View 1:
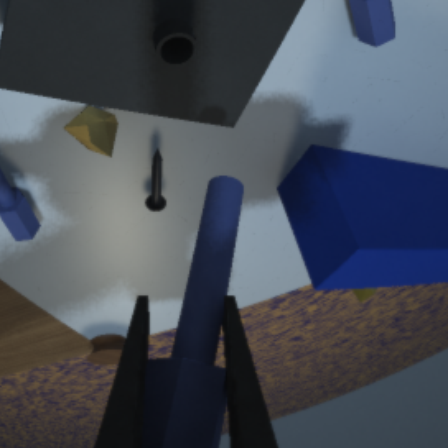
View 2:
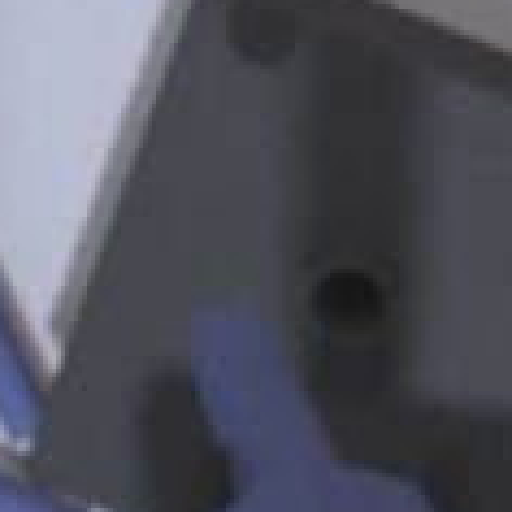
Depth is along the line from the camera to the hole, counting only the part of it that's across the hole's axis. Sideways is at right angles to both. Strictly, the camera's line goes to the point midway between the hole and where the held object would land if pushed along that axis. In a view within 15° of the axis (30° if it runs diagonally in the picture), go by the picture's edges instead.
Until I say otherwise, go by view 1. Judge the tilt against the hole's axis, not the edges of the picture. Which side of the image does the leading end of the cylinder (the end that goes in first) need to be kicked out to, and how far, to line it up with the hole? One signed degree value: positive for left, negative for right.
21°
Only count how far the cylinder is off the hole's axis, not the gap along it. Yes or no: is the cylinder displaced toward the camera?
No
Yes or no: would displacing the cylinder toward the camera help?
Yes
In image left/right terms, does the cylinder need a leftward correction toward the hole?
Yes
